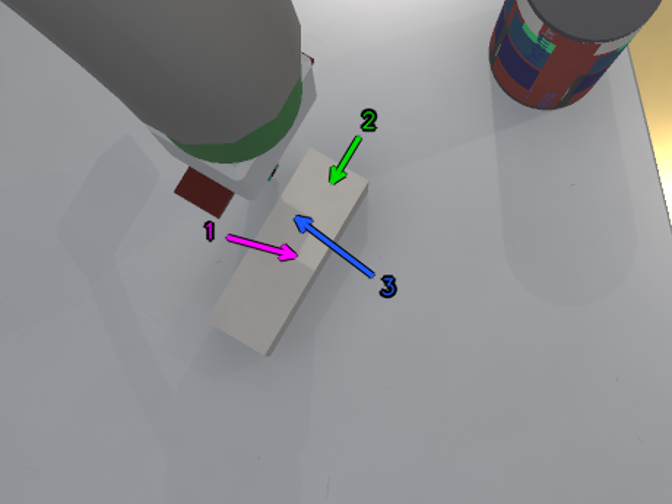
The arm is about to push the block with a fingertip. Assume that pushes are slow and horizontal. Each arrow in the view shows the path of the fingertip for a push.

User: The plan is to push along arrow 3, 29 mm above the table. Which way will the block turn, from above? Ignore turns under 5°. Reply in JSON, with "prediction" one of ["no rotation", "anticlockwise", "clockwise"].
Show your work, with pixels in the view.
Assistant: The push goes from [371, 275] to [297, 218].
In the view, it goes mostly left.
The center of mass is at [289, 254].
The push's line passes above the center of mass.
Pushing left, above the center of mass, turns it counterclockwise.
Answer: {"prediction": "anticlockwise"}
